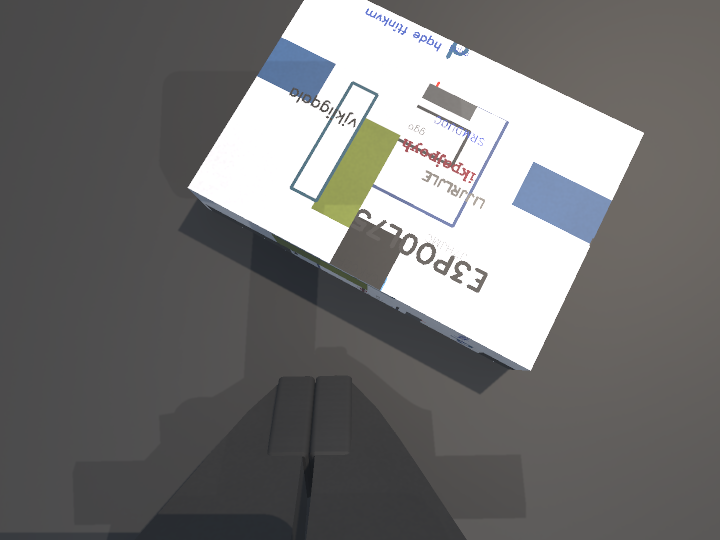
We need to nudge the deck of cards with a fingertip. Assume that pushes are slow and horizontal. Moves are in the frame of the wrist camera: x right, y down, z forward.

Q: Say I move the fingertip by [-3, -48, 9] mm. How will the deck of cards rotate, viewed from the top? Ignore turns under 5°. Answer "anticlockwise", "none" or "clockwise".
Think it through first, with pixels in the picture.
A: The push goes from [317, 397] to [306, 174].
In the picture, it goes mostly up.
The center of mass is at [413, 173]. Projected to the push's height, it's at [415, 167].
The push's line passes left of the center of mass.
Pushing up, left of the center of mass, turns it clockwise.
Answer: clockwise

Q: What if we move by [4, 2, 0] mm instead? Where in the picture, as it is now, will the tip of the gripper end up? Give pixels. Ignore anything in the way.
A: [337, 406]

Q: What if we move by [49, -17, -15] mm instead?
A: [576, 321]

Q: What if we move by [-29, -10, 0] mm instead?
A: [178, 348]

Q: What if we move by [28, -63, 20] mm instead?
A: [437, 124]
